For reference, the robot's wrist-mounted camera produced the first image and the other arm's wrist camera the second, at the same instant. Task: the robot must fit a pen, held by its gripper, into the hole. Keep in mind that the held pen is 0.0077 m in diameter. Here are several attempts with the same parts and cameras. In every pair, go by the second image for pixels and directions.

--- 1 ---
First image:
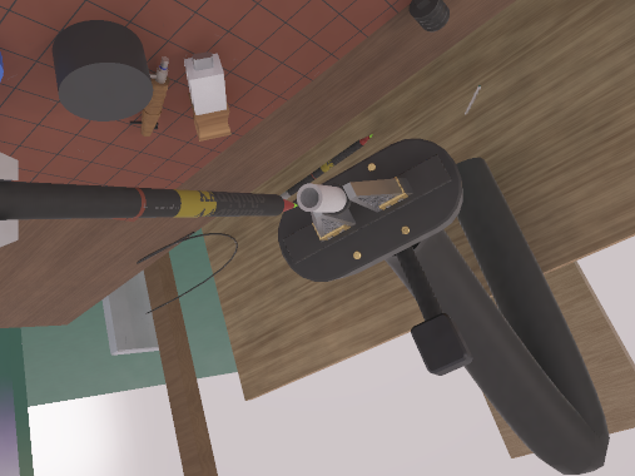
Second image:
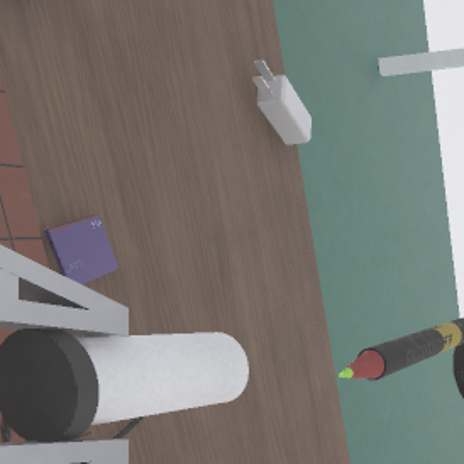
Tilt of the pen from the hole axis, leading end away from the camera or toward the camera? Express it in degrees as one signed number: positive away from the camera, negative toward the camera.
-2
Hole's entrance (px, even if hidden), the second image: (219, 367)

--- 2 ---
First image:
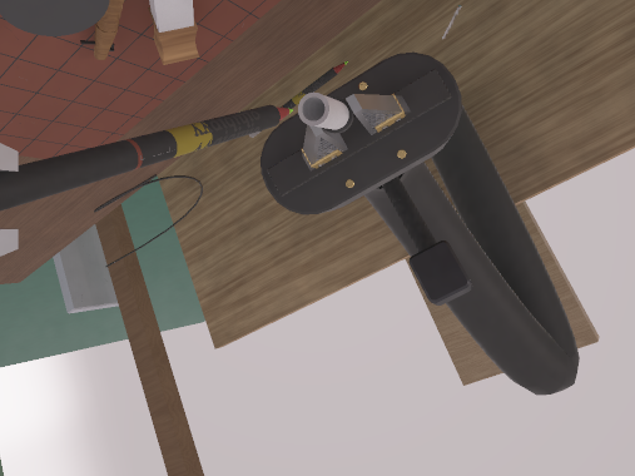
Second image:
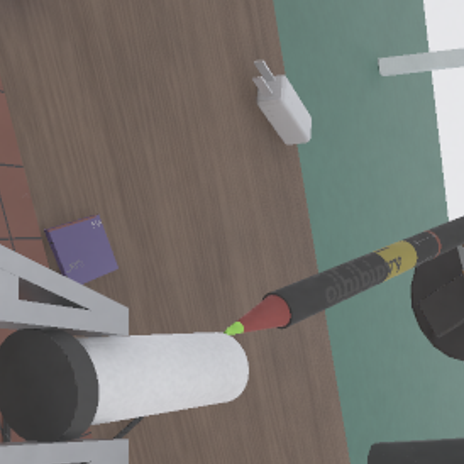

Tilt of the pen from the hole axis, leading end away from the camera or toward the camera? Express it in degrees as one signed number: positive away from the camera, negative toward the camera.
5
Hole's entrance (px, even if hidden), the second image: (219, 367)

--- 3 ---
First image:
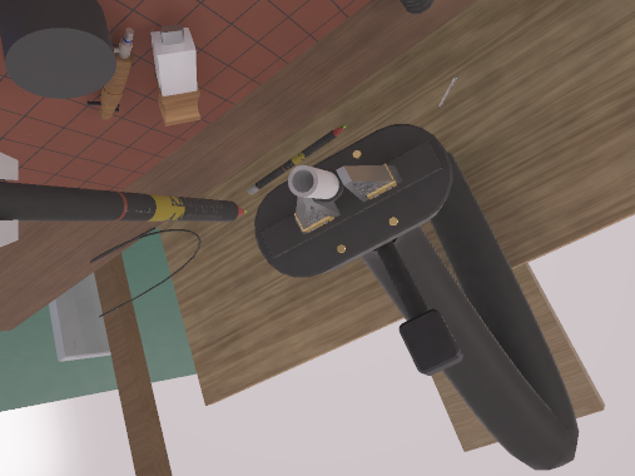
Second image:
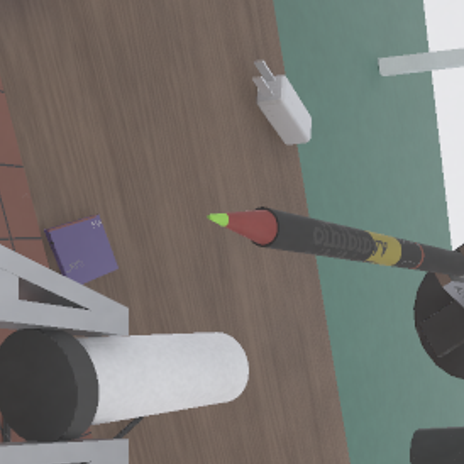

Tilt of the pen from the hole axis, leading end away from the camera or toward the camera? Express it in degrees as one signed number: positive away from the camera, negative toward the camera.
-1
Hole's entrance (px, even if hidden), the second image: (219, 367)

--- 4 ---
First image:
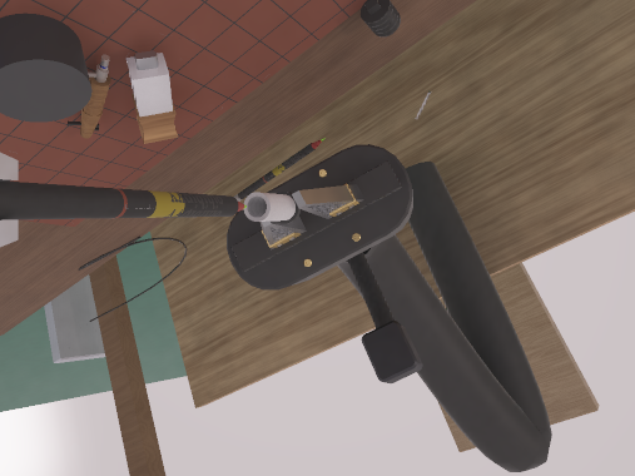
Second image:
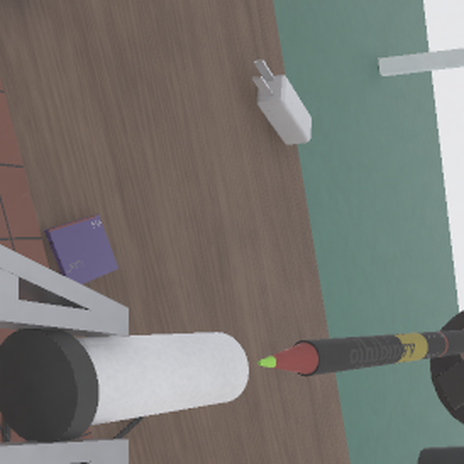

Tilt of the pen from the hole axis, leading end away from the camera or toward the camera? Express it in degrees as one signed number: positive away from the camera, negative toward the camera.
0
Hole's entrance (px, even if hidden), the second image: (219, 367)

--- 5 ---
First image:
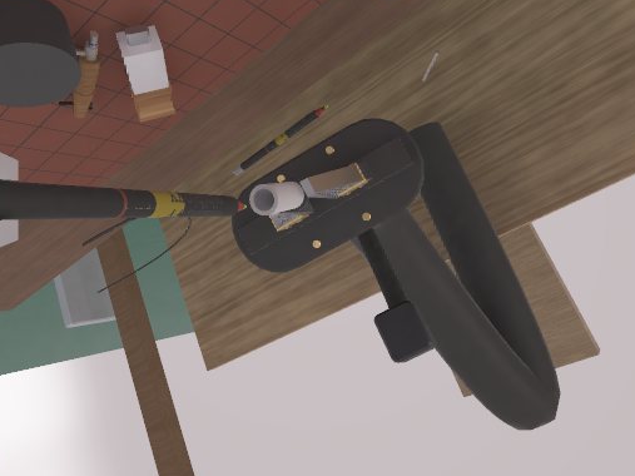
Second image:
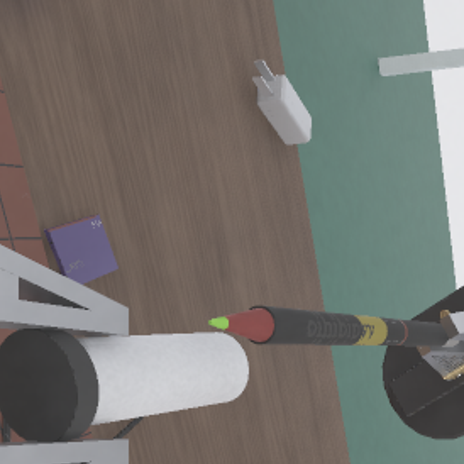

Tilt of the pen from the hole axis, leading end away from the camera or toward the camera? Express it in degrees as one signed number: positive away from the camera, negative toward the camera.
-5
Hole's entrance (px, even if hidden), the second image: (219, 367)
